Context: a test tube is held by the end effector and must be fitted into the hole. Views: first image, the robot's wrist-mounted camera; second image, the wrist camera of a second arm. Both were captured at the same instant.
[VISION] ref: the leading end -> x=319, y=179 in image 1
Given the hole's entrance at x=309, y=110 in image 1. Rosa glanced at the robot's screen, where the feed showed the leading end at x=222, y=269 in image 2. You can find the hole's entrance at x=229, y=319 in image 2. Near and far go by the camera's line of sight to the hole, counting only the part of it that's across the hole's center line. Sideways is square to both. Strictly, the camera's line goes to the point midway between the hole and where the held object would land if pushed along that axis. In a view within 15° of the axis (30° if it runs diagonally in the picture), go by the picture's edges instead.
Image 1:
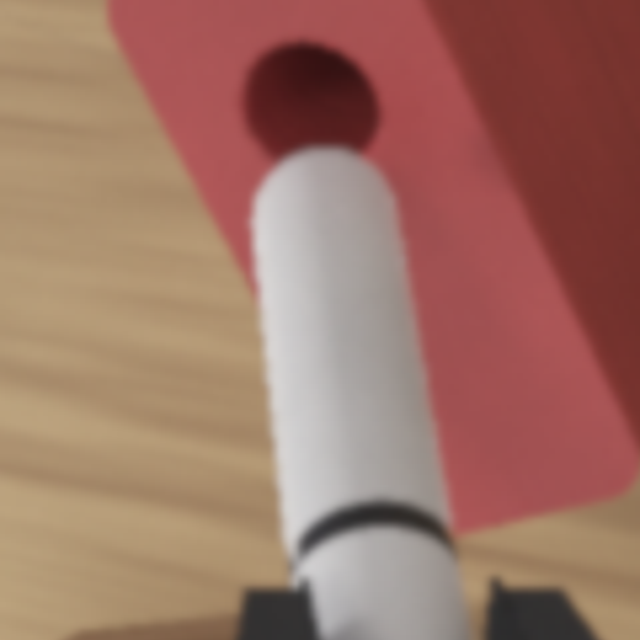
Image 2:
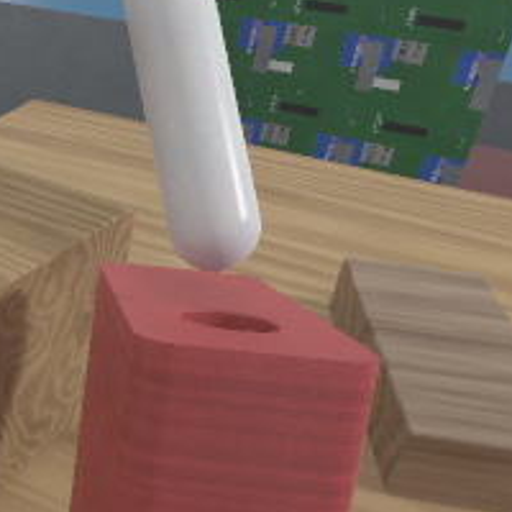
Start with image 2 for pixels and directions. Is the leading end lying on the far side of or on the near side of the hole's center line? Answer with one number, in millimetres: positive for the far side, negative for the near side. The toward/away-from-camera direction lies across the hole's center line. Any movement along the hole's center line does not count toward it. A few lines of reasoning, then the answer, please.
Image 2: leading end at x=222, y=269, hole at x=229, y=319
Image 1: leading end at x=319, y=179, hole at x=309, y=110
Let g be the gap along the axis, d the offset away from image 2's camera, and s the offset to the right in image 2
s ≈ -2.1 mm
In image 2 it looks 7.3 mm out along the axis: 0.98 g + 0.18 d = 7.3
In image 1 it looks 4.6 mm across the axis (right is positive): 0.73 d - 0.69 s = 4.6
Solving: g = 6.7 mm, d = 4.3 mm
Answer: 4.3
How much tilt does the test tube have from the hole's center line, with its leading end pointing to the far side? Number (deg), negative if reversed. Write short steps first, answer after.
If it were straight, the test tube would be seen about 83° from end-on
It's seen about 96° from end-on
Its tail end leans 96 - 83 = 13° to the far side, so its leading end points to the near side
Answer: -13
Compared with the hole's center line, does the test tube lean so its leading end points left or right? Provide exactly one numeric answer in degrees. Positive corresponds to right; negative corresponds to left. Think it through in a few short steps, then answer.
Leading end at x=222, y=269
30 mm back along its center line: x=184, y=80
If it were straight, that would be at x=254, y=63
The difference has a component of 69.1 px left
At about 7.01 px/mm, that's 69.1 / 7.01 = 9.9 mm
Its tail end leans asin(9.9 / 30) = 19° that way, so its leading end points right
Answer: 19
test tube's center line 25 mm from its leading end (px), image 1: x=342, y=344
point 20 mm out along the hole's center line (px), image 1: x=243, y=204
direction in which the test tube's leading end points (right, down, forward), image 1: [0.00, -0.72, 0.70]
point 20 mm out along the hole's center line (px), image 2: x=251, y=182
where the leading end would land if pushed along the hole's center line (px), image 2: x=215, y=312
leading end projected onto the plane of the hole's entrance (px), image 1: x=339, y=148
